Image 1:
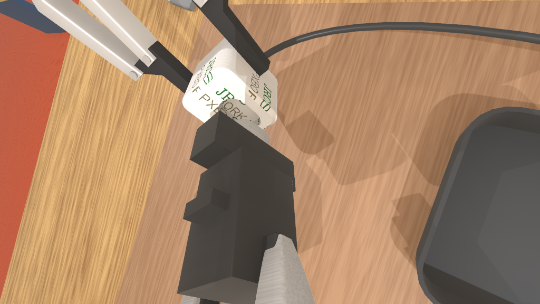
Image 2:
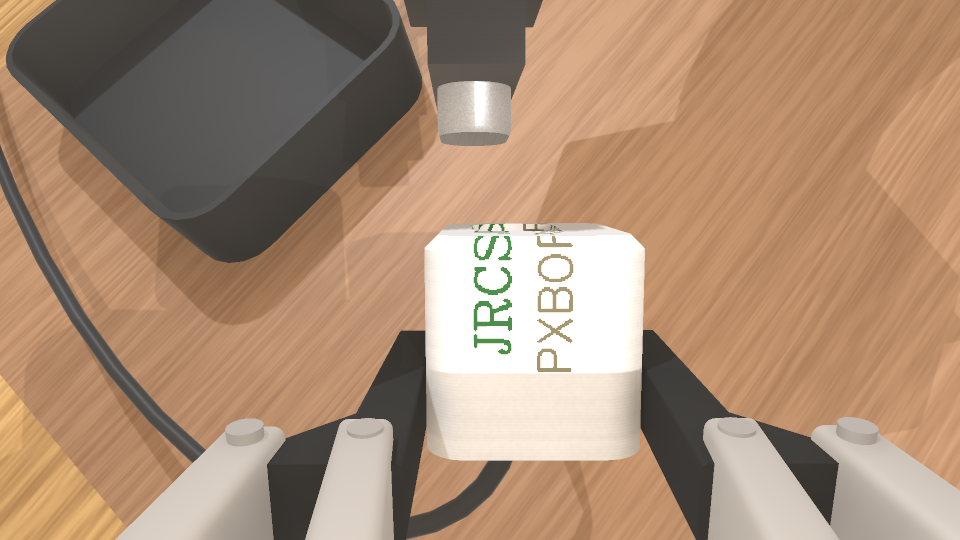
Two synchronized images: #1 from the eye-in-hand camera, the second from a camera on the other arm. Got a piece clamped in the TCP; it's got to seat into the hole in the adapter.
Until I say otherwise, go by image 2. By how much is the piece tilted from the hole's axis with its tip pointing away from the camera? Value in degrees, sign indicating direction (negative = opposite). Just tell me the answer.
-3.1
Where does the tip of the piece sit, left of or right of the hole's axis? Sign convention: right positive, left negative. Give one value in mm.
-7.6
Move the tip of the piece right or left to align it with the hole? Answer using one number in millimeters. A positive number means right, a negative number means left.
7.6
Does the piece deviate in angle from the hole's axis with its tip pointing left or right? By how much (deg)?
Right, 0.2°
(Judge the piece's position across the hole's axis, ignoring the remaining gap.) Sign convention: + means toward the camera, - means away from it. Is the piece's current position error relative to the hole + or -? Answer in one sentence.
The error is -.
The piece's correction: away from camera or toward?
Toward the camera.
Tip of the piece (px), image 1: [249, 133]
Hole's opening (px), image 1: [239, 116]
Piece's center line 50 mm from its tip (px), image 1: [243, 232]
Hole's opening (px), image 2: [513, 227]
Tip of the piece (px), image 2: [474, 139]
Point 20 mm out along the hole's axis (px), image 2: [513, 122]
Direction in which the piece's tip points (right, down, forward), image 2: [0.00, 1.00, 0.07]
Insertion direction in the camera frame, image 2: [0.00, 0.99, 0.12]
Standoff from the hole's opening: 16.9 mm
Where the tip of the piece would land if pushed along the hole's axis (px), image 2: [474, 226]
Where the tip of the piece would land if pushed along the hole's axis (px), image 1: [252, 111]
